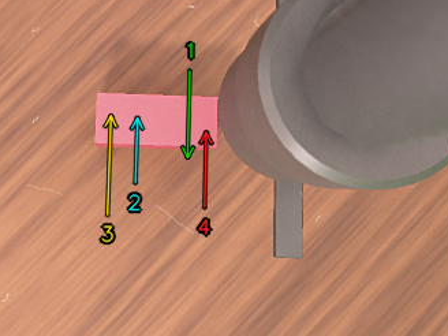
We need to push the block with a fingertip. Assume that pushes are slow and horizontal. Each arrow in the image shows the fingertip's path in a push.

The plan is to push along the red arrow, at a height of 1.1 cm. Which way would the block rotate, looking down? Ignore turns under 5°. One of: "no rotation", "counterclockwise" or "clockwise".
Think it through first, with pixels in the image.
The push goes from (204, 207) to (206, 132).
In the image, it goes mostly up.
The center of mass is at (154, 122).
The push's line passes right of the center of mass.
Pushing up, right of the center of mass, turns it counterclockwise.
Answer: counterclockwise
